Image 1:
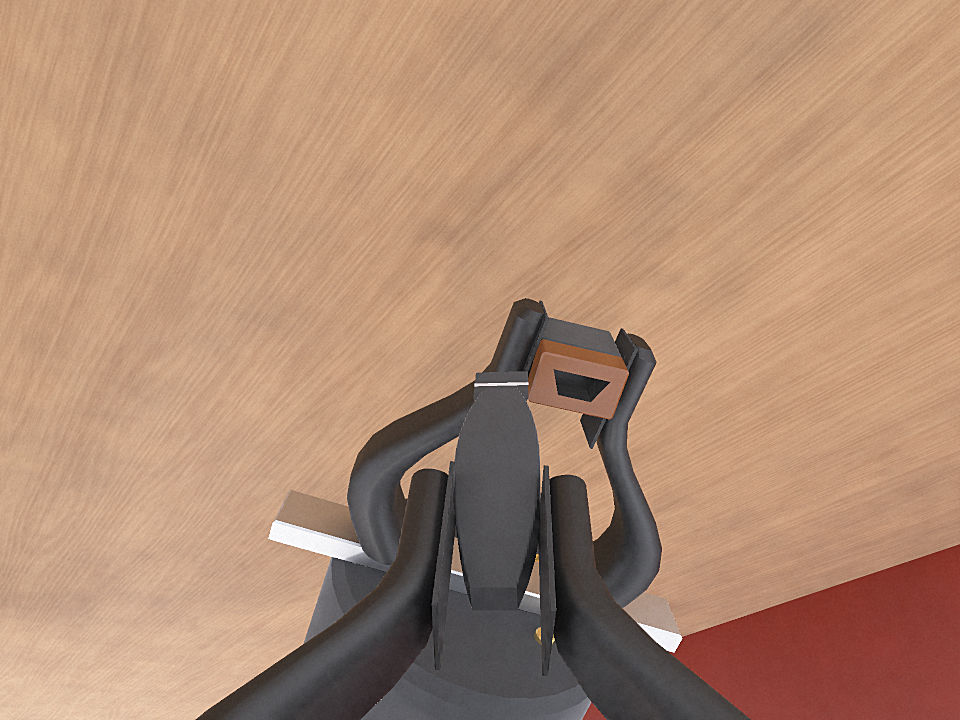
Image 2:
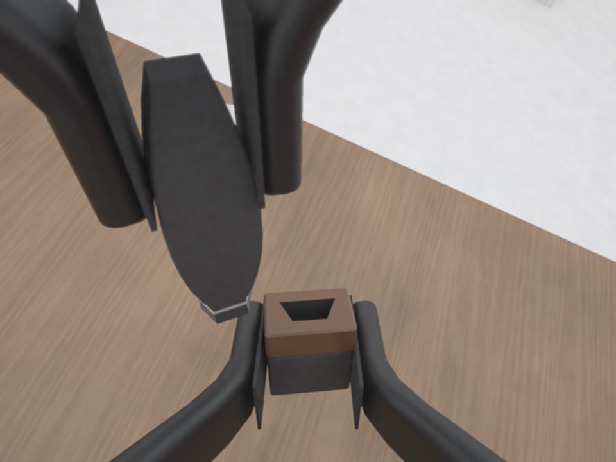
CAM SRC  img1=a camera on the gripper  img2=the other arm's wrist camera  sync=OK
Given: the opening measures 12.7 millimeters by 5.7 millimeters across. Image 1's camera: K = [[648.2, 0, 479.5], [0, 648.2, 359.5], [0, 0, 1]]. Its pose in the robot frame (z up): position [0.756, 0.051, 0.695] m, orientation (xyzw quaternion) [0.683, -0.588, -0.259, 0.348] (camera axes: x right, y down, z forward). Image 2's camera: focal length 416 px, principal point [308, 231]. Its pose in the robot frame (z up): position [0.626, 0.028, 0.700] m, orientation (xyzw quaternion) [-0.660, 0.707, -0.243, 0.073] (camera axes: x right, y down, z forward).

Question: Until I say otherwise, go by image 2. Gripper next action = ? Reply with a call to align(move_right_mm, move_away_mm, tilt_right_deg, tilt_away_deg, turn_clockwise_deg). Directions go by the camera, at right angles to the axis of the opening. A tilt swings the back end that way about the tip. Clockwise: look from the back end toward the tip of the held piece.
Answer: align(16.7, 0.5, 0, 10, 17)
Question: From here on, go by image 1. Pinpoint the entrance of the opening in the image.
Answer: [578, 387]
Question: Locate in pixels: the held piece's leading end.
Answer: [502, 380]
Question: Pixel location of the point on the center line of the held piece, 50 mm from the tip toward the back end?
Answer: [494, 580]
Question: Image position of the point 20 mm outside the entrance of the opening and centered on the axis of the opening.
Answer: [591, 435]
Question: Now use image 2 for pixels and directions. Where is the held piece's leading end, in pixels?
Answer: [229, 310]
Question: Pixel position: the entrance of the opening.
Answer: [308, 309]
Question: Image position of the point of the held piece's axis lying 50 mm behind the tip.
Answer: [181, 92]
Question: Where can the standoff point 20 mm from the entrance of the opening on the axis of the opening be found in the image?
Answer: [309, 239]
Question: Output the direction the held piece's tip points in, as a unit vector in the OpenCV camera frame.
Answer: [-0.03, 0.66, 0.75]
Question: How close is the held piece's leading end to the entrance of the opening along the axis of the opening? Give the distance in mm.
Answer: 2.8 mm
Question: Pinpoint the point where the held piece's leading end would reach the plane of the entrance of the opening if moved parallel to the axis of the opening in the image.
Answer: [231, 319]
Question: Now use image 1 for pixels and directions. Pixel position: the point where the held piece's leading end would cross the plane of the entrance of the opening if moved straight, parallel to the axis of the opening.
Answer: [502, 374]
